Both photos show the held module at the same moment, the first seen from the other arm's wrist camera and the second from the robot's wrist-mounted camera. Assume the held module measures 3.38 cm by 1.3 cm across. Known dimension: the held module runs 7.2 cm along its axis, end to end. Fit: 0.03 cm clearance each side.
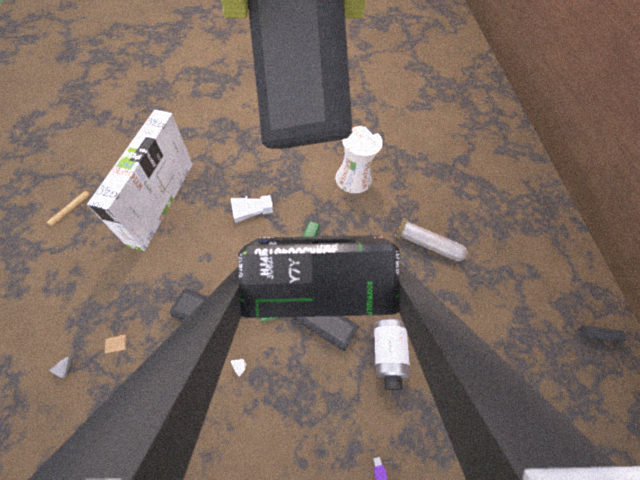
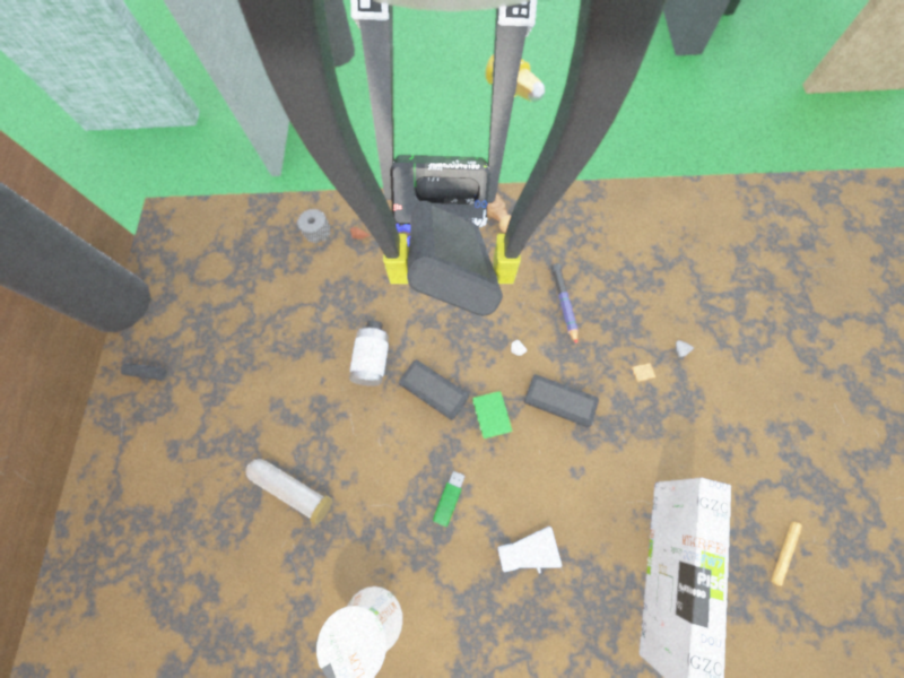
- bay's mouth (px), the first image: x=307, y=241
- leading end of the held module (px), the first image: x=306, y=143
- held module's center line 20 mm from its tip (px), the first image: x=301, y=84
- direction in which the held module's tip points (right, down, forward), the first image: [0.08, 0.99, 0.14]
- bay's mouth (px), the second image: x=447, y=191
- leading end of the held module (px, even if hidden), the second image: x=445, y=223
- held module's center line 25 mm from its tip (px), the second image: x=448, y=242
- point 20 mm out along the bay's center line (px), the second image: x=446, y=202
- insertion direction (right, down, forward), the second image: [0.00, -0.56, 0.83]
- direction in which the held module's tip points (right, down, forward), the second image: [-0.06, -0.53, 0.84]
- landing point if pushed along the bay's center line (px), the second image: x=446, y=201
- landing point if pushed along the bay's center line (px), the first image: x=308, y=239
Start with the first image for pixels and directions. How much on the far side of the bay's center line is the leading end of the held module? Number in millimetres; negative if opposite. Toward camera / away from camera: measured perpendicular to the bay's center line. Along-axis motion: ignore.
6
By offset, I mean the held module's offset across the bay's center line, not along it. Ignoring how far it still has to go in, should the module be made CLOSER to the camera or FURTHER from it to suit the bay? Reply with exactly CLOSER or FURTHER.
CLOSER
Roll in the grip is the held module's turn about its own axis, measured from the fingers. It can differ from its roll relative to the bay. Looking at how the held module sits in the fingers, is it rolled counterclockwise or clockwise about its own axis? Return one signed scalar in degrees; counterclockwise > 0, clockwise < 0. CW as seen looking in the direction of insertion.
-25
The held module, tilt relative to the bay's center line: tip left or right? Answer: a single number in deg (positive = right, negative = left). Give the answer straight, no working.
4
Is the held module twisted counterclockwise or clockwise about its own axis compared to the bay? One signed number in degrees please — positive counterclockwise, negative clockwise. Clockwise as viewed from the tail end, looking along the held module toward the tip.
-23
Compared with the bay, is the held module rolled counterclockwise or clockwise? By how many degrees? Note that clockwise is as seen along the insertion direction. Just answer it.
clockwise, 23 degrees
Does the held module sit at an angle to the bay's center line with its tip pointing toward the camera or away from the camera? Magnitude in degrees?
away, 2 degrees
